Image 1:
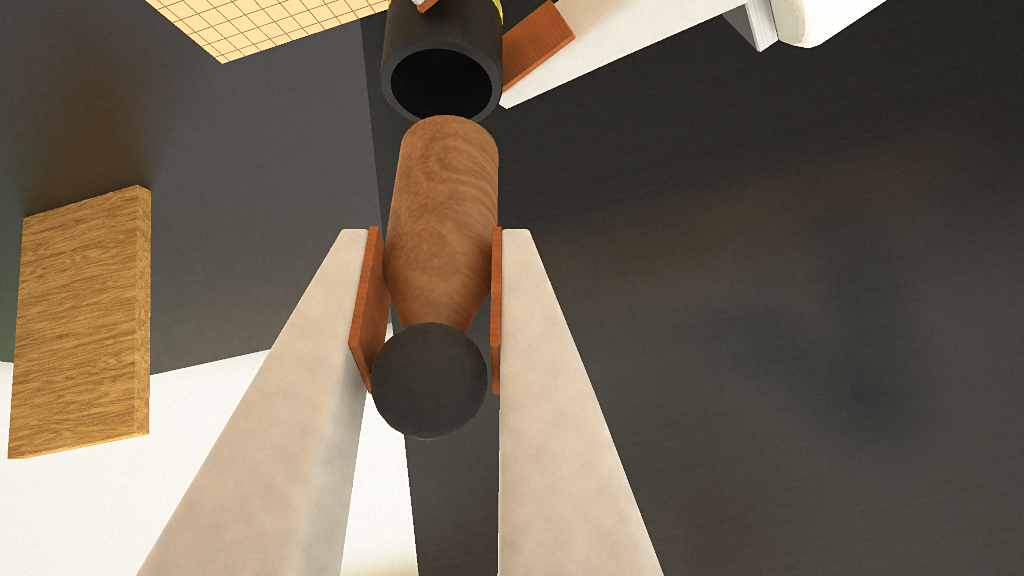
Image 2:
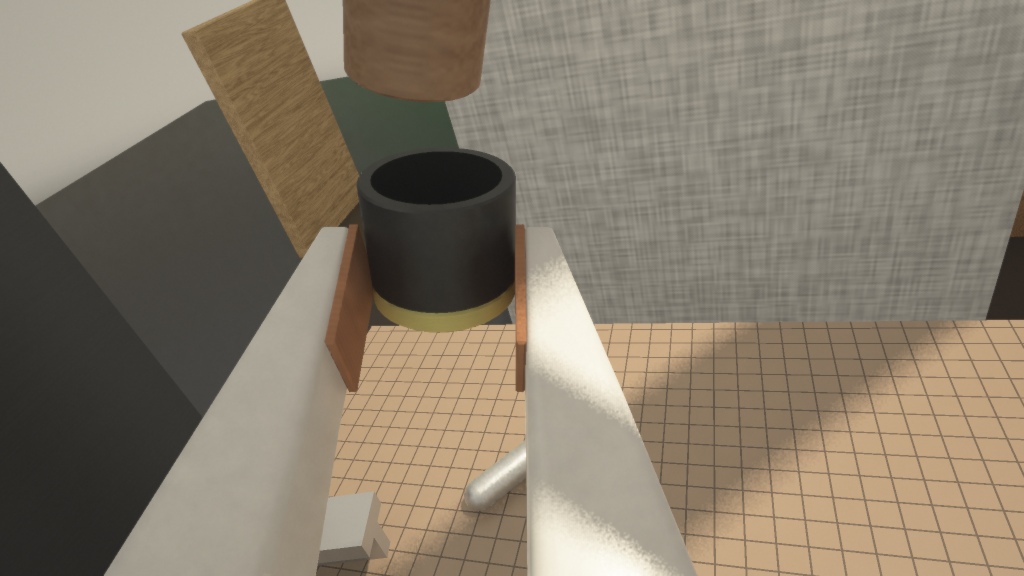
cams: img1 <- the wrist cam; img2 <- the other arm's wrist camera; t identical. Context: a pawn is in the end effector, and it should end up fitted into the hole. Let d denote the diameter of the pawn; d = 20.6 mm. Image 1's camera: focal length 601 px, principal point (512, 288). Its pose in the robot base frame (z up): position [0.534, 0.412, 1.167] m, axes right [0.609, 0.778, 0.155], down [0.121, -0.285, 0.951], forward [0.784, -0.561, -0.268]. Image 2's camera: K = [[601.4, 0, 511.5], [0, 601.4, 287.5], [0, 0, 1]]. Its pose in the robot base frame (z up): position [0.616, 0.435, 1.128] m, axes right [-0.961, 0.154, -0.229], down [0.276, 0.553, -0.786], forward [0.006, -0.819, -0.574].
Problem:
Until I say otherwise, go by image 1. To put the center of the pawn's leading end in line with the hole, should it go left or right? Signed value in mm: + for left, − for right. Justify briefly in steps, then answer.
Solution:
Leading end at (449, 153), hole at (441, 88)
Gap along the axis ≈ 16.9 mm
Pushed straight in, it lands at (452, 93)
Its miss has a component of 10.9 px right
Scale that way ≈ 4.53 px/mm
Offset = 10.9 / 4.53 = 2.4 mm
Answer: 2.4

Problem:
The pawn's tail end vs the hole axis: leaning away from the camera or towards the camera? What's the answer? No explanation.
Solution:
Towards

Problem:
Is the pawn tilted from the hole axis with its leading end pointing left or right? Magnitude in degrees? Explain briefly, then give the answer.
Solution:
Leading end at (449, 153)
50 mm back along its center line: (431, 361)
If it were straight, that would be at (439, 382)
The difference has a component of 9.3 px left
At about 5.99 px/mm, that's 9.3 / 5.99 = 1.6 mm
Its tail end leans asin(1.6 / 50) = 2° that way, so its leading end points right
Answer: Right, 2 degrees

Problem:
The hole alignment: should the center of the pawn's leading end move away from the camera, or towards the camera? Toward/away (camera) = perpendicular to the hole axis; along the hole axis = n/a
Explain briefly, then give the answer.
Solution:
Image 1: leading end at (449, 153), hole at (441, 88)
Image 2: leading end at (413, 75), hole at (436, 175)
Let g be the gap along the axis, d the offset away from image 1's camera, and s the offset to the right in image 1
s ≈ 2.4 mm
In image 1 it looks 12.8 mm out along the axis: 0.72 g + 0.7 d - 0.01 s = 12.8
In image 2 it looks -2.4 mm across the axis (right is positive): -0.7 d - 0.71 s = -2.4
Solving: g = 16.8 mm, d = 1.0 mm
Answer: Towards
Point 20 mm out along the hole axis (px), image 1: (437, 161)
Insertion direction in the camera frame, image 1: [-0.01, -0.90, 0.44]
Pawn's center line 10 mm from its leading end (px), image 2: (417, 6)
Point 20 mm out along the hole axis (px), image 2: (427, 52)
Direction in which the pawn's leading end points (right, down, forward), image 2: [-0.15, 0.77, 0.62]
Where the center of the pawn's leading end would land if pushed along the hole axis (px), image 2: (422, 178)

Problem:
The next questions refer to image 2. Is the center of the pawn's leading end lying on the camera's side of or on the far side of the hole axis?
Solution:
Camera's side

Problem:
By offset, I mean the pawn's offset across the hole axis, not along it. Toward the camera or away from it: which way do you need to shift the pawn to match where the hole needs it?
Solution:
Away
